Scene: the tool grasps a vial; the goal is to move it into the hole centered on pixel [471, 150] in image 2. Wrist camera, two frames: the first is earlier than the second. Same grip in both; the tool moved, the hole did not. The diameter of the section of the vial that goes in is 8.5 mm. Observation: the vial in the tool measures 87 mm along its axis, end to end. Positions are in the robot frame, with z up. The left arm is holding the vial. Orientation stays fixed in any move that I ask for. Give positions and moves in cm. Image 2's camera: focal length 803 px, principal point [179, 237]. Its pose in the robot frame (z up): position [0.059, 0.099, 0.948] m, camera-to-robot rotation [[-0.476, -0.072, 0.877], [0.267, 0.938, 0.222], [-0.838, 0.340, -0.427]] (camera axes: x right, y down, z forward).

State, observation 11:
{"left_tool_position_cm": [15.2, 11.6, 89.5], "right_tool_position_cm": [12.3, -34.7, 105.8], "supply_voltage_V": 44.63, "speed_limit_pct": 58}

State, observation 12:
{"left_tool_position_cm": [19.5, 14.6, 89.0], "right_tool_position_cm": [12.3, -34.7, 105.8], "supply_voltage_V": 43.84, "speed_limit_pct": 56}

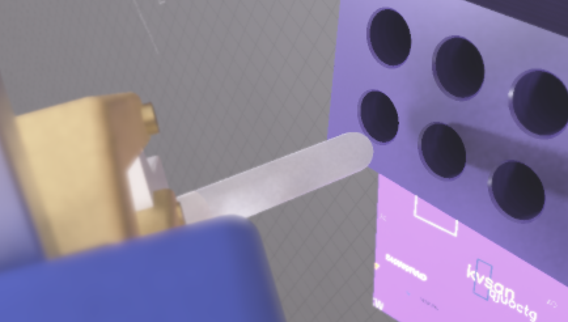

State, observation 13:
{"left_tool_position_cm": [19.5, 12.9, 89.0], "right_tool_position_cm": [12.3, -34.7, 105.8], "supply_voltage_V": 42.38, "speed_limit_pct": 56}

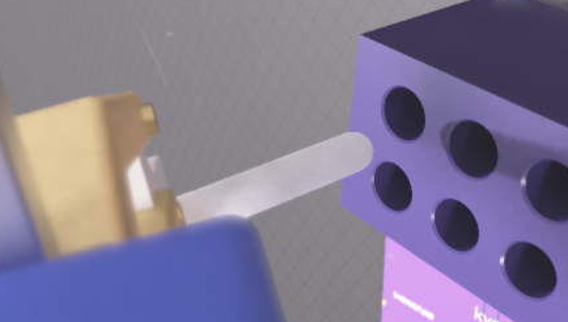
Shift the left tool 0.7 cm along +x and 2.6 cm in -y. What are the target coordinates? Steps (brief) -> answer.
Now at [19.5, 12.9, 89.0]
Move by [0.7, -2.6, 0.0]
x: 19.5 + 0.7 = 20.2
y: 12.9 - 2.6 = 10.3
z: 89.0 + 0.0 = 89.0
Answer: [20.2, 10.3, 89.0]

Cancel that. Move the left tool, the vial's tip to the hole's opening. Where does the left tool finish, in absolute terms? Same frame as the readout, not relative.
[18.1, 13.4, 87.6]

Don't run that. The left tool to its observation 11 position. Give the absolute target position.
[15.2, 11.6, 89.5]
